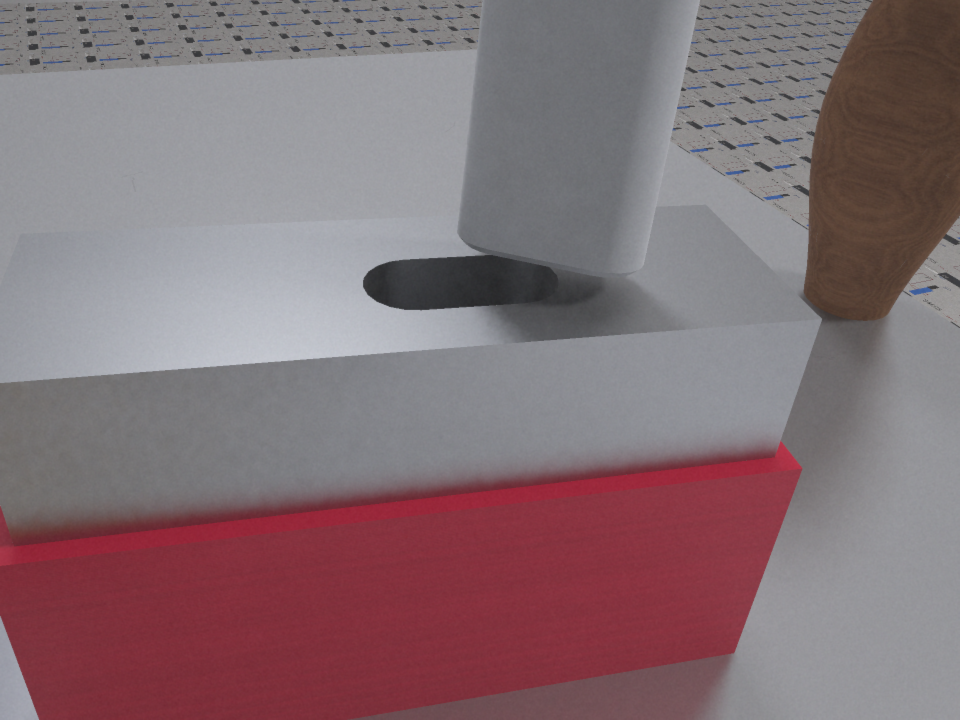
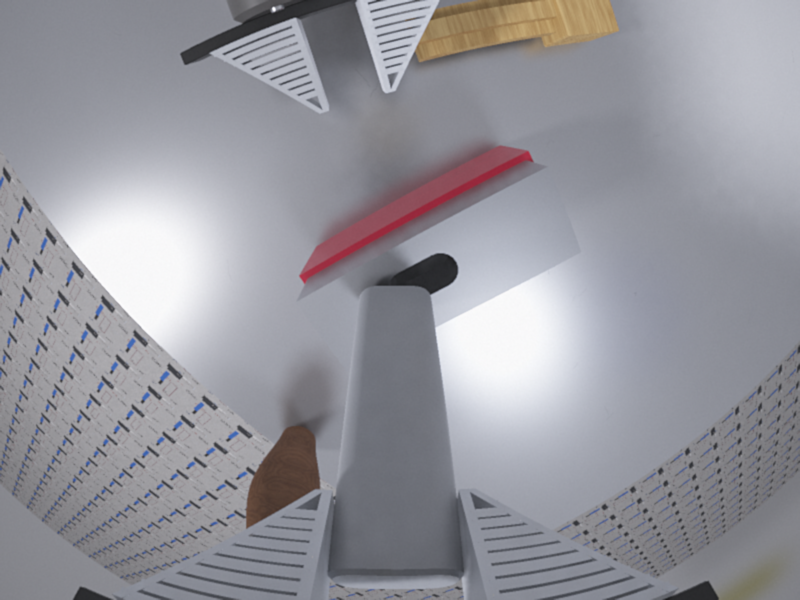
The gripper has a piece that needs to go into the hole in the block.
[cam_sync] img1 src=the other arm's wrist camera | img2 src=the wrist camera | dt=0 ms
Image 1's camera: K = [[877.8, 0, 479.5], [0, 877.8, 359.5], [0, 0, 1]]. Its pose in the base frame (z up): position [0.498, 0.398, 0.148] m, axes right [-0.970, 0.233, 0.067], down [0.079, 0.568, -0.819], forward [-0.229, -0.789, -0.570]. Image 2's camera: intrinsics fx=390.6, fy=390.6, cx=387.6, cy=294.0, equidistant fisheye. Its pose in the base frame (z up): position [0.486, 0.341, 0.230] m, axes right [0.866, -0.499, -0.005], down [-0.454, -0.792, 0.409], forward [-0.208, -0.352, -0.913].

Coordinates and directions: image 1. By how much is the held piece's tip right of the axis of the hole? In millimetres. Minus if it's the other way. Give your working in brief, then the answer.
Leading end at (548, 253), hole at (462, 280)
Gap along the axis ≈ 3.7 mm
Pushed straight in, it lands at (545, 273)
Its miss has a component of 82.3 px right
Scale that way ≈ 6.25 px/mm
Offset = 82.3 / 6.25 = 13.2 mm
Final answer: 13.2

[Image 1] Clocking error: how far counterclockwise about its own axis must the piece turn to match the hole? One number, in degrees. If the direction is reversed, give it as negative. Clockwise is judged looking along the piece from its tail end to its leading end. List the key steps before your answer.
Across its leading end, its midline runs from (466, 236) to (633, 270)
Matched to the hole, that would run from (465, 251) to (627, 255)
So it's rolled about 30° clockwise
Final answer: 30

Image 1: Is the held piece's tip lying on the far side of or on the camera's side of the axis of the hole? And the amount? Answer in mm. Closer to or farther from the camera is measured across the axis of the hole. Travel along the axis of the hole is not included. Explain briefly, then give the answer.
Image 1: leading end at (548, 253), hole at (462, 280)
Image 2: leading end at (395, 299), hole at (423, 279)
Let g be the gap along the axis, d the offset away from image 1's camera, and s the offset to the right in image 1
s ≈ 13.2 mm
In image 1 it looks 5.3 mm out along the axis: 0.87 g + 0.49 d - 0.03 s = 5.3
In image 2 it looks 5.8 mm out along the axis: 0.38 g + 0.92 d - 0.01 s = 5.8
Solving: g = 3.8 mm, d = 4.9 mm
Final answer: far side, 4.9 mm

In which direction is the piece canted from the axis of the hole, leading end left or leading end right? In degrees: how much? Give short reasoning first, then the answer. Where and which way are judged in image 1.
Leading end at (548, 253)
30 mm back along its center line: (579, 57)
If it were straight, that would be at (572, 63)
The difference has a component of 8.4 px right
At about 7.03 px/mm, that's 8.4 / 7.03 = 1.2 mm
Its tail end leans asin(1.2 / 30) = 2° that way, so its leading end points left
Final answer: left, 2 deg

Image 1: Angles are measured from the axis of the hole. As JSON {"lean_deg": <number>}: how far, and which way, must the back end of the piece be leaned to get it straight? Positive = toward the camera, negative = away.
{"lean_deg": 8}
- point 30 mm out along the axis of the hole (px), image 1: (474, 92)
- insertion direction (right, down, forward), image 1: [-0.07, 0.82, 0.57]
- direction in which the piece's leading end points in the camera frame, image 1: [-0.12, 0.89, 0.44]
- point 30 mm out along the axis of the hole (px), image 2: (430, 311)
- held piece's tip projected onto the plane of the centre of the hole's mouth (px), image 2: (395, 295)

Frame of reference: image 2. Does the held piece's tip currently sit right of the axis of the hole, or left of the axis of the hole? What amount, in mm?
left, 12.7 mm

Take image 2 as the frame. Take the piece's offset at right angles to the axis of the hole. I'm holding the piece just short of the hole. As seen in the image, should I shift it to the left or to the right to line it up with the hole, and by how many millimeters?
To the right, 12.7 mm
